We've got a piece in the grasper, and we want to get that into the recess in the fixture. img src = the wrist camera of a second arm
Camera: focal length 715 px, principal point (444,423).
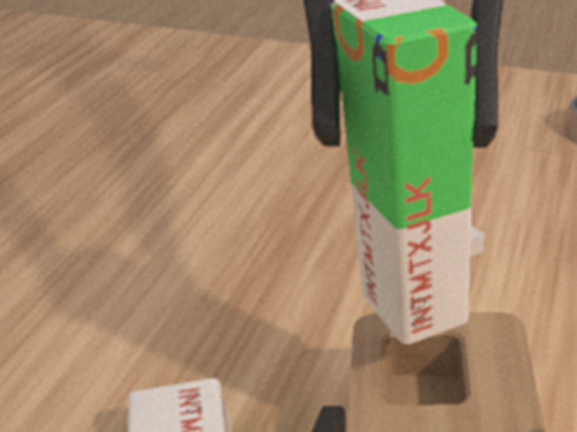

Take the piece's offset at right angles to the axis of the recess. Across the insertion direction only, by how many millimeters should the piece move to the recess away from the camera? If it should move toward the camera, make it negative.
-2.3 mm
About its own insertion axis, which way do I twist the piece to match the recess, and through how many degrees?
Clockwise, through 26.6 degrees.
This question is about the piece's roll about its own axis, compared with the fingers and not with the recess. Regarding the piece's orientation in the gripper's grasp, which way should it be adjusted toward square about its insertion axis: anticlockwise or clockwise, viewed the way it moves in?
Clockwise
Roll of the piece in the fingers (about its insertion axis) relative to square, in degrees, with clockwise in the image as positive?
-26.5°
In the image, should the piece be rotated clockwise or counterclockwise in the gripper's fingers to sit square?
clockwise
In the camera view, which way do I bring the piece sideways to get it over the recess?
To the right
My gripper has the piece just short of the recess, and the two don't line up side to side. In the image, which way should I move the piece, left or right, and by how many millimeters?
Right, 2.7 mm
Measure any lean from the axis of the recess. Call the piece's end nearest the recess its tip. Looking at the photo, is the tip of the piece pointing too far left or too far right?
It's pointing too far right.
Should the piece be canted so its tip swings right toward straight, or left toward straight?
Left
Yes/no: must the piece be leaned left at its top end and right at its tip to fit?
no
